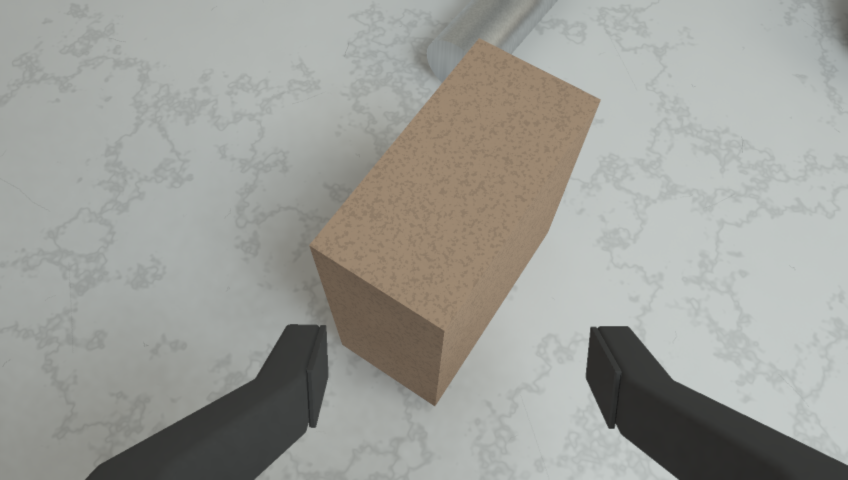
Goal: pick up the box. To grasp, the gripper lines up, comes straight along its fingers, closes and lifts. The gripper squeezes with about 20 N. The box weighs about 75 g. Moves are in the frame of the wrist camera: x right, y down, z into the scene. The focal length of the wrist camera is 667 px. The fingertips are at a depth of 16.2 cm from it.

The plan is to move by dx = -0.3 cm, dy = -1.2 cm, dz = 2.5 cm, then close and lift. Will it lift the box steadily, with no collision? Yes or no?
No

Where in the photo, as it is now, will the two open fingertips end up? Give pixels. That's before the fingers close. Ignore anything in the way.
(329, 293) and (553, 294)
